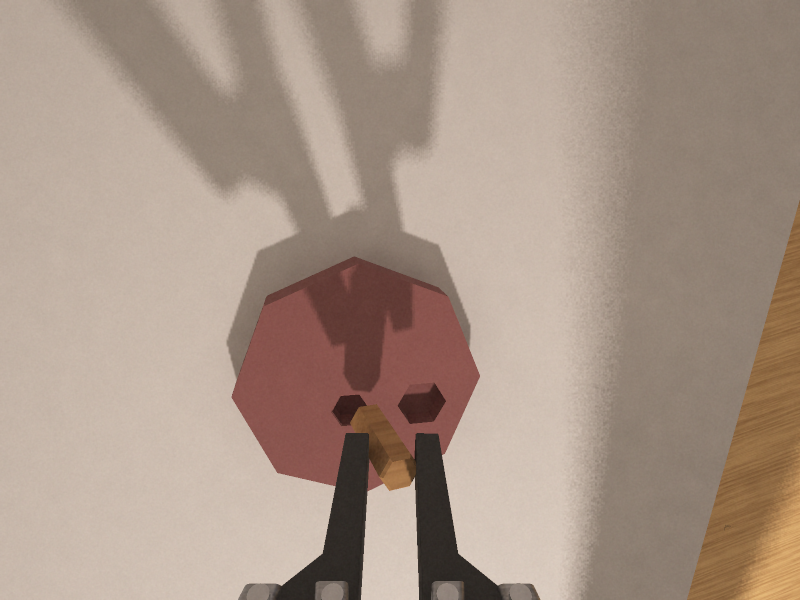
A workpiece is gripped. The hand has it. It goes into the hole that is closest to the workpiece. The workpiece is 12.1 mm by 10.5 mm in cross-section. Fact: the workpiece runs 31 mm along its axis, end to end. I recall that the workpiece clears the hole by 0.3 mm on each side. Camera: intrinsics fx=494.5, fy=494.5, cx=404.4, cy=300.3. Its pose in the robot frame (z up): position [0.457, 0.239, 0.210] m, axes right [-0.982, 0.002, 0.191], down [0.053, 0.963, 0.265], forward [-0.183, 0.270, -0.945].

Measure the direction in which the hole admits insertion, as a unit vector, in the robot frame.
[0.00, 0.00, -1.00]
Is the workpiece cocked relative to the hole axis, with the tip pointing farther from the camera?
No
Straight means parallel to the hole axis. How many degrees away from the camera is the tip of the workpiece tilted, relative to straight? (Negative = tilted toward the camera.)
-3°
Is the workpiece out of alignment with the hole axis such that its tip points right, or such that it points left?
Left
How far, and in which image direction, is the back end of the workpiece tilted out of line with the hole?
10° to the right
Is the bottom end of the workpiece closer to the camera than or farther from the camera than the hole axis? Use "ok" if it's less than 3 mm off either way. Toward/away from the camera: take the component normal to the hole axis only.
ok
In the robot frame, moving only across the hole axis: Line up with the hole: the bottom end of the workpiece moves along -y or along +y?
+y
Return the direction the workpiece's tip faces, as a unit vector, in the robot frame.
[0.18, -0.02, -0.98]
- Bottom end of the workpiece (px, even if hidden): (367, 418)
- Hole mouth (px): (350, 410)
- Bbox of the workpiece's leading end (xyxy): [353, 405, 380, 431]
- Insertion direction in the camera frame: [-0.19, -0.26, 0.95]
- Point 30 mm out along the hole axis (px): (359, 459)
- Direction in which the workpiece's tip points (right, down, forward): [-0.36, -0.27, 0.89]
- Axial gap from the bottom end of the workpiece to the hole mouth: 9 mm
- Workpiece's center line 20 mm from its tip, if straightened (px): (375, 452)
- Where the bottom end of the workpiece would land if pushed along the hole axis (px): (363, 405)
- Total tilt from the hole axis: 10°
